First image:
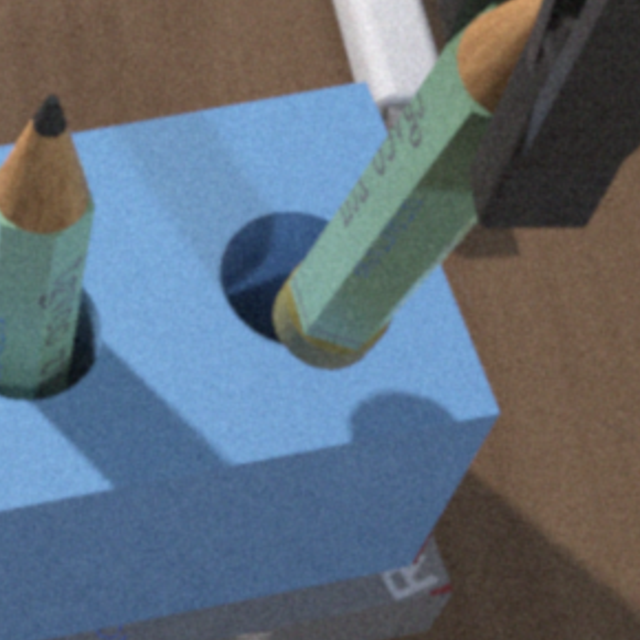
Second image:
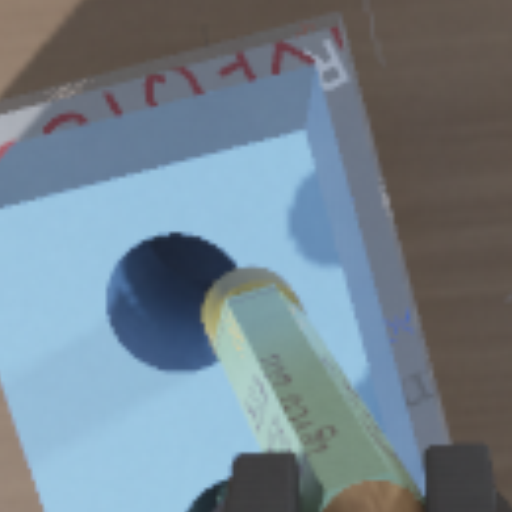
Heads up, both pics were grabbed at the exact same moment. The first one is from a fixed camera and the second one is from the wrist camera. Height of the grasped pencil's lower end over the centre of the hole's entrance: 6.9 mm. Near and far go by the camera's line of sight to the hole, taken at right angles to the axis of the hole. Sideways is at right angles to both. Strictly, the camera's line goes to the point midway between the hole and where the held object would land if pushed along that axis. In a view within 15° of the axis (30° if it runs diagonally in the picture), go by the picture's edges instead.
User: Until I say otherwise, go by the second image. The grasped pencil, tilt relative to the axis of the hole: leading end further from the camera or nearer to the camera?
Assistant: further
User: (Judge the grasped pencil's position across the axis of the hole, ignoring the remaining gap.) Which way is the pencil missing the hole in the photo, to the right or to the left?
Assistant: It's missing it to the right.
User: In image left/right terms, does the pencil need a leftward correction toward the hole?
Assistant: Yes
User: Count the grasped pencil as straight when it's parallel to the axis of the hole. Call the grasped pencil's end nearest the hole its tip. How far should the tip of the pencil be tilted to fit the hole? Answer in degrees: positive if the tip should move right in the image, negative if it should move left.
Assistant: +11°
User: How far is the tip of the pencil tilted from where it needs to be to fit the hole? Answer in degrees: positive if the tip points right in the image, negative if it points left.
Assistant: -11°
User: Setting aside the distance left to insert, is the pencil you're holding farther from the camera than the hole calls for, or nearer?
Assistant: Nearer
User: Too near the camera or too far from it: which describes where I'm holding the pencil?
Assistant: Too near the camera.
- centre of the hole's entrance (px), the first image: (297, 278)
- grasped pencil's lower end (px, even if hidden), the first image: (324, 321)
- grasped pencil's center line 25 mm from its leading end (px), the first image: (379, 250)
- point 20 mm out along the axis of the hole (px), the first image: (329, 184)
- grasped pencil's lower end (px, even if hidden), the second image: (249, 311)
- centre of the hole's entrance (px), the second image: (177, 304)
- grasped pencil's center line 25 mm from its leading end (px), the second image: (284, 374)
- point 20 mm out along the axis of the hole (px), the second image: (160, 355)
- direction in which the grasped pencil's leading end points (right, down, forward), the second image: [-0.19, -0.34, 0.92]
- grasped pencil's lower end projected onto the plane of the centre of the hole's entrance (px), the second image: (253, 294)
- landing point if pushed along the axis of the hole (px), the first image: (312, 351)
